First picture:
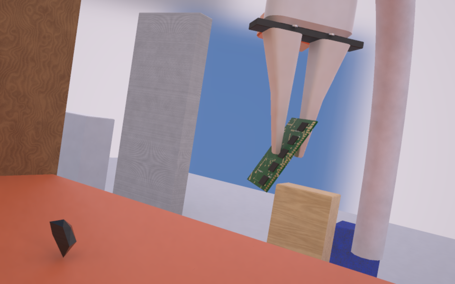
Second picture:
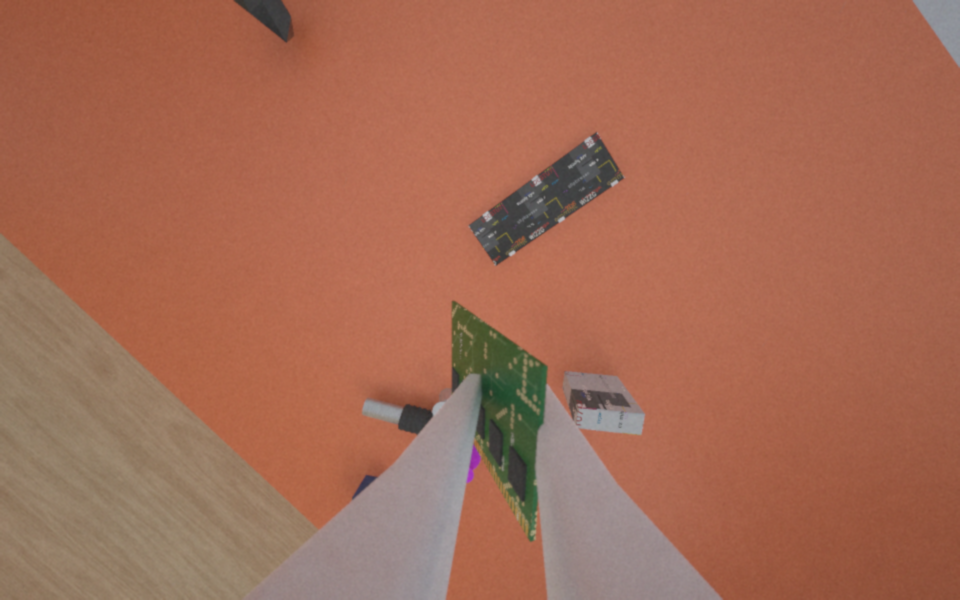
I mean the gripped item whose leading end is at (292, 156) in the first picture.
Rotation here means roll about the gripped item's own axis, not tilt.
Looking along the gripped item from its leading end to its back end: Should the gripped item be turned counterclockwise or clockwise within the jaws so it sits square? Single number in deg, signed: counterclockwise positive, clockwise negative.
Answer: 28.0
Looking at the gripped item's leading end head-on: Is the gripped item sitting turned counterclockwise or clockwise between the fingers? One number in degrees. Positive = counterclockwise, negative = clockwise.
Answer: -28.0
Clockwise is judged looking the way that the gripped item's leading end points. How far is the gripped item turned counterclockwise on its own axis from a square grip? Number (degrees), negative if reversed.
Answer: 28.0
